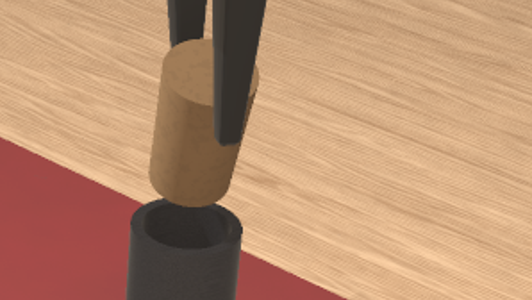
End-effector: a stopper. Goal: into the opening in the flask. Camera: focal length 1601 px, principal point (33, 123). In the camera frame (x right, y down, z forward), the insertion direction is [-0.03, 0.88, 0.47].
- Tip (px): (189, 176)
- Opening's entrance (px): (186, 225)
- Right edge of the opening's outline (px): (231, 229)
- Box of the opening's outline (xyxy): [142, 202, 230, 249]
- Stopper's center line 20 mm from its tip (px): (200, 121)
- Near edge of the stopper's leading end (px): (185, 206)
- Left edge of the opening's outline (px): (142, 221)
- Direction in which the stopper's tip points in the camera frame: [-0.07, 0.70, 0.71]
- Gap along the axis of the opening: 11.4 mm
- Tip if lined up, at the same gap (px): (189, 186)
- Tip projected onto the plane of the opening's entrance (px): (186, 215)

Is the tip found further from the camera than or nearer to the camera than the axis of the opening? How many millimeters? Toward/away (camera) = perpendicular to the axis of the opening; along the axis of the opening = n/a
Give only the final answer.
5.1 mm further

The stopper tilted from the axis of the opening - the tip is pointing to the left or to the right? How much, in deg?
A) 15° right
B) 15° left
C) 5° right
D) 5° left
D

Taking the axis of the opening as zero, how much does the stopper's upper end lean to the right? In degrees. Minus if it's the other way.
5

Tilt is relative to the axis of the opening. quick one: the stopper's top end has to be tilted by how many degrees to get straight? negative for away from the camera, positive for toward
-17°

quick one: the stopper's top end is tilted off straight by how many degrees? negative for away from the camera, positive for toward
+17°
